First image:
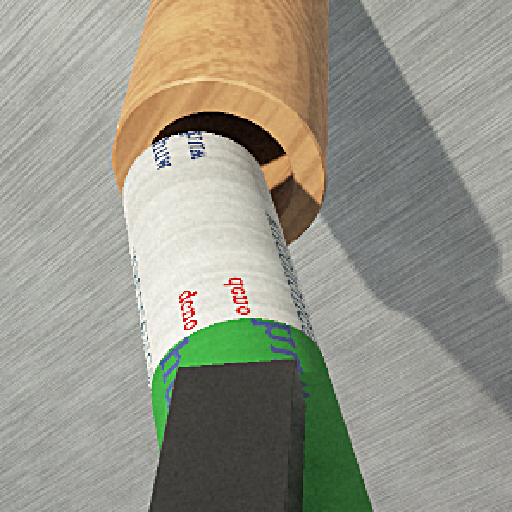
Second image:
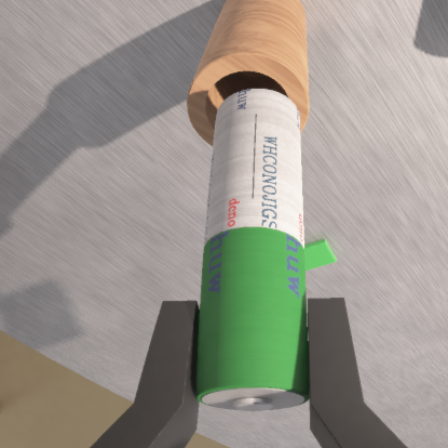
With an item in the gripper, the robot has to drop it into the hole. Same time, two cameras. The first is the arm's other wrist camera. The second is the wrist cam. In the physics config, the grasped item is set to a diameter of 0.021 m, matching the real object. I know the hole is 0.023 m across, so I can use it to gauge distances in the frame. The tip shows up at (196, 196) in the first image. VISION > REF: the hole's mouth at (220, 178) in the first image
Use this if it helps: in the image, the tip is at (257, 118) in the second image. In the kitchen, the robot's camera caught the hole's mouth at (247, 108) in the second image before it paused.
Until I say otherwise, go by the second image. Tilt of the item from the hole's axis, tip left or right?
Left
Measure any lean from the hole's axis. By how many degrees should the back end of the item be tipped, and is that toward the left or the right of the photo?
3.6°, toward the left.
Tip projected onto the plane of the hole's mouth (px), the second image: (260, 101)
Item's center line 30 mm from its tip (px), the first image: (228, 333)
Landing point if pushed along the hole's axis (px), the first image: (202, 160)
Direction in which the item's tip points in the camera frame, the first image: [-0.26, -0.75, 0.61]
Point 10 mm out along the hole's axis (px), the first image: (215, 219)
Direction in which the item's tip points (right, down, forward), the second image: [-0.04, -0.92, 0.39]
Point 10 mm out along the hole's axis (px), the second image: (244, 128)
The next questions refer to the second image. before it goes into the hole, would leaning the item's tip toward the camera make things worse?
yes
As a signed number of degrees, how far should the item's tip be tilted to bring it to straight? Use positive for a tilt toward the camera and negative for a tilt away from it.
-13.3°
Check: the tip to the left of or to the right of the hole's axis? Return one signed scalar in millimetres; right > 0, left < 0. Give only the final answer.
3
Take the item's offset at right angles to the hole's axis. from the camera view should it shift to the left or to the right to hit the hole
to the left
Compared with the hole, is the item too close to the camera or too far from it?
Too close
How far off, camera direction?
3 mm too close to the camera.
